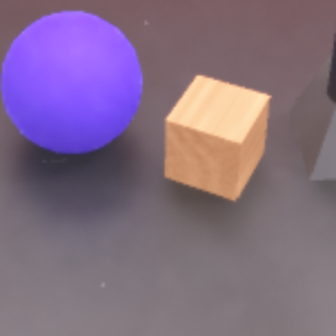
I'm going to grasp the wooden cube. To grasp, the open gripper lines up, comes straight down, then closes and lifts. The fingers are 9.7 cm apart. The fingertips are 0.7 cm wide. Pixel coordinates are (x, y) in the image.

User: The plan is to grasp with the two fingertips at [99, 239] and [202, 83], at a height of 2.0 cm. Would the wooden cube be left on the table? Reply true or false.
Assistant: true
